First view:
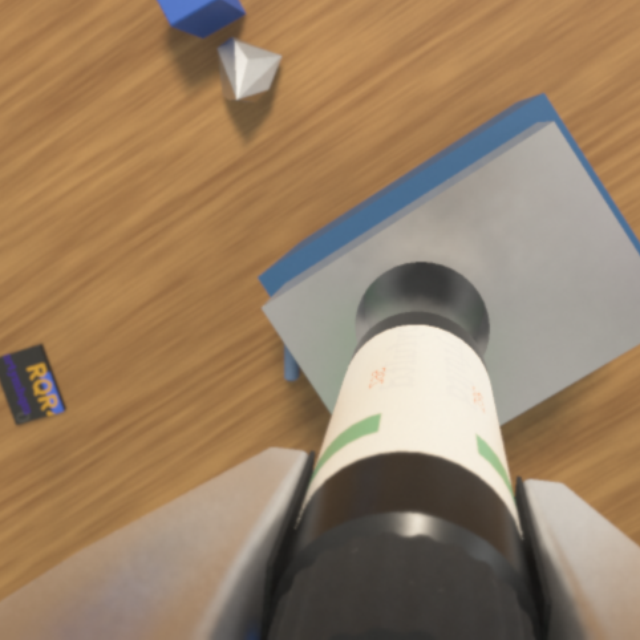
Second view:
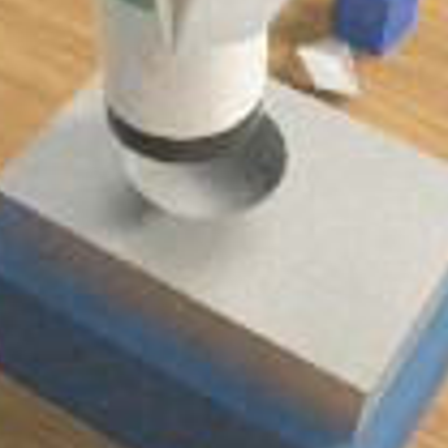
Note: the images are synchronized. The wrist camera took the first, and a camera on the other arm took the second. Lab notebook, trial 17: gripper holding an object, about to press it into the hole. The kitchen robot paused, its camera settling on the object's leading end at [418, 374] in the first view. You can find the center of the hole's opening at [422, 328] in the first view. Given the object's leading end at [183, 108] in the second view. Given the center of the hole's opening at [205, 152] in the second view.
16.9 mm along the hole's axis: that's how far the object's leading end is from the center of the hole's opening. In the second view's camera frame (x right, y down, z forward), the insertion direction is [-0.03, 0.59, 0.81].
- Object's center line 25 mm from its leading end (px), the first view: [414, 433]
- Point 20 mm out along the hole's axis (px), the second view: [208, 93]
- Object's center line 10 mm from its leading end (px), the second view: [182, 77]

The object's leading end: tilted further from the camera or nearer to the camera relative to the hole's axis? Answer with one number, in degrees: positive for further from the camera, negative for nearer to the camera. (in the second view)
1
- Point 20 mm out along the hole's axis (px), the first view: [419, 357]
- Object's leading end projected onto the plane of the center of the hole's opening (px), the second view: [182, 158]

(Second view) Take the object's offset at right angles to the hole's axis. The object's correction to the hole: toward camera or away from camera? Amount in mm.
Away from camera, 2 mm.

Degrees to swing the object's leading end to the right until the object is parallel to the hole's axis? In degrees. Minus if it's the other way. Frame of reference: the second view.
-2
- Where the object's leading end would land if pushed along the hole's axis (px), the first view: [420, 347]
